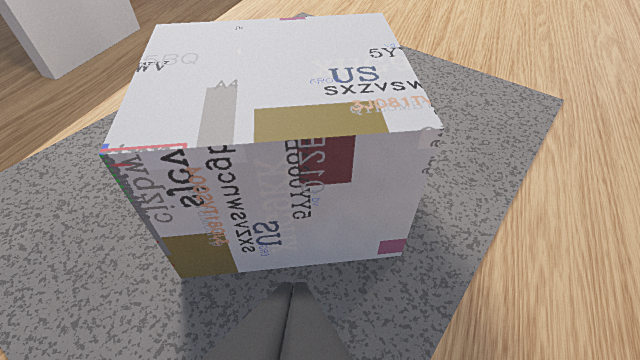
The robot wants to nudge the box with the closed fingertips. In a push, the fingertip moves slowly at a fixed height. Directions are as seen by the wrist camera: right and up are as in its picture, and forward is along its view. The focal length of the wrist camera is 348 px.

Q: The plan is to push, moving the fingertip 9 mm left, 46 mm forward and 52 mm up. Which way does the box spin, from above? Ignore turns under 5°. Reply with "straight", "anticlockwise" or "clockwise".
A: straight

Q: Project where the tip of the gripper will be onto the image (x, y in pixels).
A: (283, 164)

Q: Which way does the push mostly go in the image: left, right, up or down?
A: up

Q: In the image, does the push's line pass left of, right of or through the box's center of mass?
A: Through it
